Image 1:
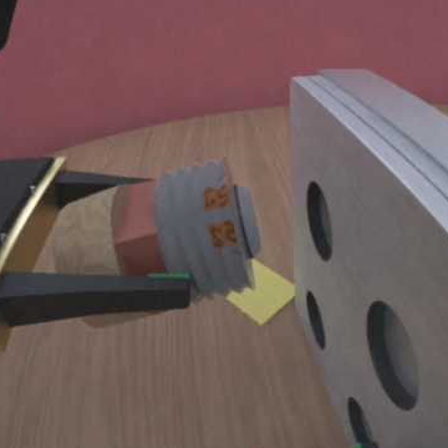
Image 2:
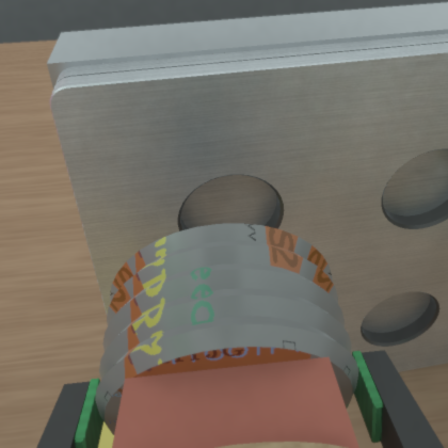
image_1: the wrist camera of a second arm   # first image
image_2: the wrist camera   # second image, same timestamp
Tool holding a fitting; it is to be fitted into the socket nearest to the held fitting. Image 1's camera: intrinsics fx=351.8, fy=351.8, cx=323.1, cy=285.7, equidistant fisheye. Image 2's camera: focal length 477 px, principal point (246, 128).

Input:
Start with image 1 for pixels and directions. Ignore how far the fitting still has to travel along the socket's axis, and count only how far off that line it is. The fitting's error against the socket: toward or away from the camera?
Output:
Away

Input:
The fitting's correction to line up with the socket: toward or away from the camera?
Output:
Toward

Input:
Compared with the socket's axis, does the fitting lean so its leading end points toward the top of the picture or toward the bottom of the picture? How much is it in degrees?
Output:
up, 2 degrees

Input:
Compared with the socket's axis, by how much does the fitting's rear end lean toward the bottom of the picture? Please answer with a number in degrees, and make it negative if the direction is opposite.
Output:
+2

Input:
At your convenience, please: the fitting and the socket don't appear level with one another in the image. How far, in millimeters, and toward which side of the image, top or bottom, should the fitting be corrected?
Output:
Toward the bottom, 5.8 mm

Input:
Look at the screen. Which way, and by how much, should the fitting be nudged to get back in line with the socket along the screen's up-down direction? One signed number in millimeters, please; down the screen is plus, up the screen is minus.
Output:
+5.8 mm

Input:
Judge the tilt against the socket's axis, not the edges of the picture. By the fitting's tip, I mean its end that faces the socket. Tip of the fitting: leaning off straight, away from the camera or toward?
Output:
Toward

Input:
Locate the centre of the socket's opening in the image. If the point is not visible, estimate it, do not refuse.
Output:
(318, 221)

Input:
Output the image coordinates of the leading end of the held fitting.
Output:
(255, 218)

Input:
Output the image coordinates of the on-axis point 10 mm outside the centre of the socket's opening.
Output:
(295, 225)

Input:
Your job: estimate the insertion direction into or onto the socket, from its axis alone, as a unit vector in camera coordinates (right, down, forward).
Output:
[0.95, -0.21, 0.24]

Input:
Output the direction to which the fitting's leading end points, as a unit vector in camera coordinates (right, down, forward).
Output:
[0.97, -0.23, 0.12]

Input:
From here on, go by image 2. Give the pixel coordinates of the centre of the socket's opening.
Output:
(231, 217)

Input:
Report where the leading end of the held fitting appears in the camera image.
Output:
(222, 276)

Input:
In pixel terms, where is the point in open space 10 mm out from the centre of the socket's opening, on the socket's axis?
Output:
(236, 239)

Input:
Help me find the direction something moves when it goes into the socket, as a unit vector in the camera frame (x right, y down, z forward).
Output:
[-0.17, -0.51, 0.84]

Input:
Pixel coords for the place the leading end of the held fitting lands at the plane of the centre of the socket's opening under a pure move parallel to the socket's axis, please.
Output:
(211, 214)

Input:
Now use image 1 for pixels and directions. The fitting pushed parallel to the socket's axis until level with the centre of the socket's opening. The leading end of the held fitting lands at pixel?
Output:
(314, 208)

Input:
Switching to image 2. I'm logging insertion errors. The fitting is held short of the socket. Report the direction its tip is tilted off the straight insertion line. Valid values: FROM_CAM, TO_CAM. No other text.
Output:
TO_CAM

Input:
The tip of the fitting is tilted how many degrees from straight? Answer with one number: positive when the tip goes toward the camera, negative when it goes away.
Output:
+5°

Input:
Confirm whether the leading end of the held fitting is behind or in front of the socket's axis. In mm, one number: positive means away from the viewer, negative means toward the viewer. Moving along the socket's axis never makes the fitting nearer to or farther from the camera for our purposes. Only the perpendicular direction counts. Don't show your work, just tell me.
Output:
-3.1

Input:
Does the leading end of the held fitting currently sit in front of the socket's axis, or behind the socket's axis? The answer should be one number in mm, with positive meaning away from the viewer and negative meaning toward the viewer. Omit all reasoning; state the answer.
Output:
-3.1
